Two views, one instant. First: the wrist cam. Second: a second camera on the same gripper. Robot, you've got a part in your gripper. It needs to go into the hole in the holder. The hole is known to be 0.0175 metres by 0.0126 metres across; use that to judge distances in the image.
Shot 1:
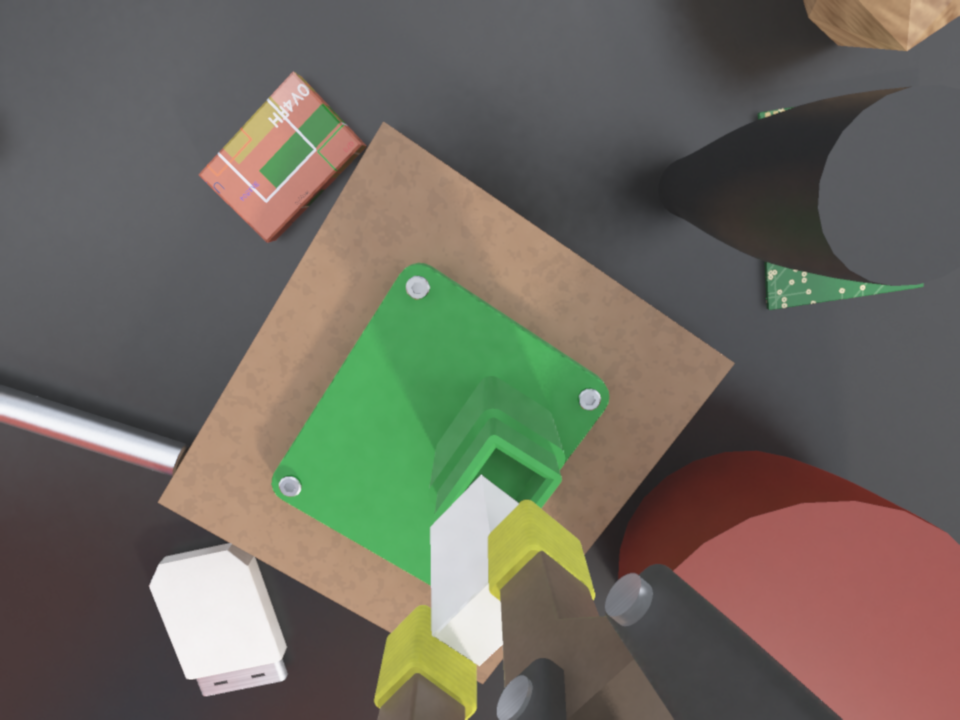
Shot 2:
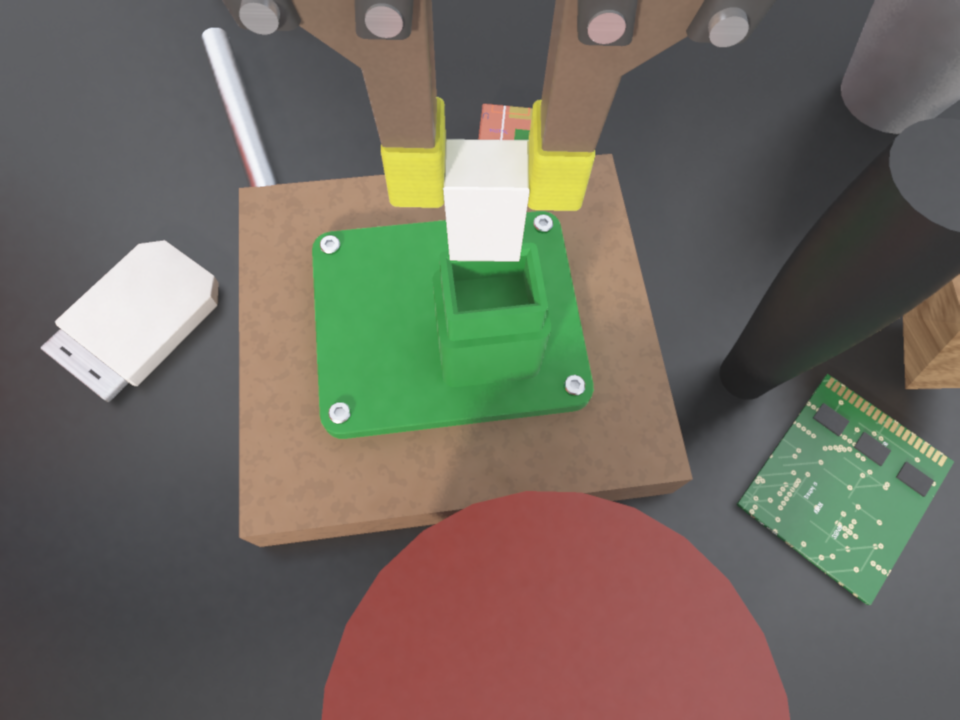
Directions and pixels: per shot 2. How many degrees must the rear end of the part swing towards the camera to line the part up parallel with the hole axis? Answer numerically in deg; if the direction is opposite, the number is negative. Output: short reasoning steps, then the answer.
If it were straight, the part would be seen about 32° from end-on
It's seen about 26° from end-on
Its rear end leans 32 - 26 = 6° towards the camera, so its tip points away from the camera
=> -6
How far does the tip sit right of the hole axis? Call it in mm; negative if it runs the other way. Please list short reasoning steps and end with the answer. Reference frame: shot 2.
Tip at x=484, y=240, hole at x=492, y=280
Gap along the axis ≈ 9.8 mm
Pushed straight in, it lands at x=483, y=263
Its miss has a component of 10.4 px left
Scale that way ≈ 4.4 px/mm
Offset = 10.4 / 4.4 = 2.4 mm
=> -2.4
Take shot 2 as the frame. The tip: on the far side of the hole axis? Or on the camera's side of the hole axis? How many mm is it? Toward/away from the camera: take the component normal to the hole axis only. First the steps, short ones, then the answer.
Shot 2: tip at x=484, y=240, hole at x=492, y=280
Shot 1: tip at x=474, y=514, hole at x=497, y=498
Let g be the gap along the axis, d the offset away from shot 2's camera, and s the offset to the right in shot 2
s ≈ -2.4 mm
In shot 2 it looks 8.5 mm out along the axis: 0.49 g + 0.87 d + 0.01 s = 8.5
In shot 1 it looks 2.9 mm out along the axis: 0.44 g - 0.67 d - 0.6 s = 2.9
Solving: g = 9.8 mm, d = 4.3 mm
=> 4.3 mm to the far side
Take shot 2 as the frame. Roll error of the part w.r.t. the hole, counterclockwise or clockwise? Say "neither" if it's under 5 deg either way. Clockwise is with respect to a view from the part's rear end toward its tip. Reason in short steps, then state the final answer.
Across its tip, its midline runs from x=450, y=239 to x=518, y=240
Matched to the hole, that would run from x=451, y=244 to x=518, y=236
So it's rolled about 8° clockwise
=> Clockwise
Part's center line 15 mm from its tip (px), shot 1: x=480, y=561
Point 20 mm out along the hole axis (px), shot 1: x=500, y=547
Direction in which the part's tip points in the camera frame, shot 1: [-0.08, -0.34, 0.94]
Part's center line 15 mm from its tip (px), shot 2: x=485, y=206
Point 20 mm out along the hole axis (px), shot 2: x=496, y=231
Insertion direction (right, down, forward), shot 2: [-0.03, 0.37, 0.93]
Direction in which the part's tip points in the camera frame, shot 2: [-0.01, 0.26, 0.97]
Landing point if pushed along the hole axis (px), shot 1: x=474, y=492
